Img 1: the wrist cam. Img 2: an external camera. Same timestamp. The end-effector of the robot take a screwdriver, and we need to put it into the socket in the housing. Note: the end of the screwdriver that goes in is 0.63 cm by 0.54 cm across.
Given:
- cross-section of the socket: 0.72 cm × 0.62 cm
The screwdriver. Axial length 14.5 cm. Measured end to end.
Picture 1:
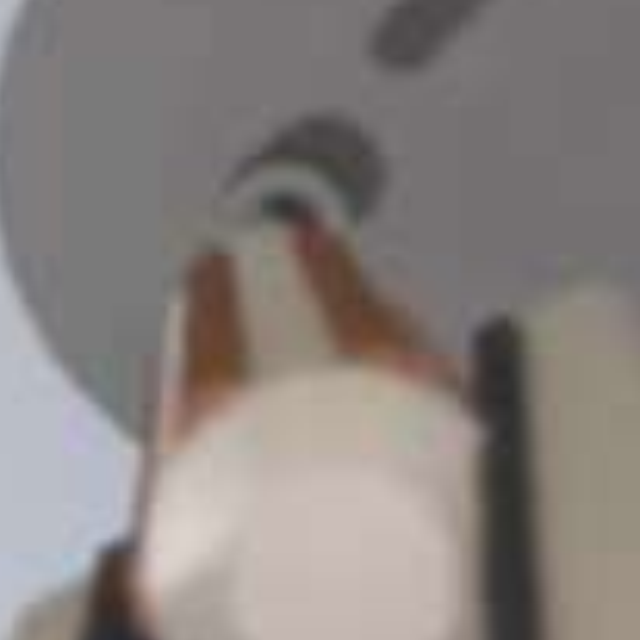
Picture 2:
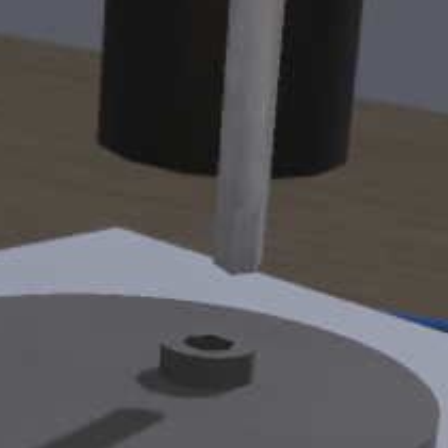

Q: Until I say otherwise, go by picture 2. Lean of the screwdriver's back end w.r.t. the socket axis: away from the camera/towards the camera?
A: towards
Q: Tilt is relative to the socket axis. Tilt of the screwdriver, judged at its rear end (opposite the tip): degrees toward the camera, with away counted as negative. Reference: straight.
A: 19.0°
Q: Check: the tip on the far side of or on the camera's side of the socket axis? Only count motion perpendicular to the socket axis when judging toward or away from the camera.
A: camera's side
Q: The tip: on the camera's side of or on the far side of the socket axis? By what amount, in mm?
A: camera's side, 2.3 mm
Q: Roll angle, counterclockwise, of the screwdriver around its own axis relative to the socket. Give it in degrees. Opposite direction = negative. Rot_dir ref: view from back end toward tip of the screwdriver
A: -3.5
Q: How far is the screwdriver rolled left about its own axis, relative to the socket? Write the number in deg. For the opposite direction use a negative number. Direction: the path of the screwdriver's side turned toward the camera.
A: +3.5
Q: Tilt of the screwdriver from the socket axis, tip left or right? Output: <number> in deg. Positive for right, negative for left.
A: +0.5
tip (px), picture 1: (255, 243)
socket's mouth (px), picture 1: (285, 223)
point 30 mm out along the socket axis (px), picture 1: (272, 362)
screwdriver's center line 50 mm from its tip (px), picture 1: (269, 299)
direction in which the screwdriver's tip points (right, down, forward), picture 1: [-0.04, 0.05, 1.00]
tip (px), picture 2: (237, 263)
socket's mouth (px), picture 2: (208, 342)
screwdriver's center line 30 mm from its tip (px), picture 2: (253, 49)
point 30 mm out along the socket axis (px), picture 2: (226, 109)
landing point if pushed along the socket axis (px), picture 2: (230, 350)
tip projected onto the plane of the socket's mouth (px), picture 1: (260, 196)
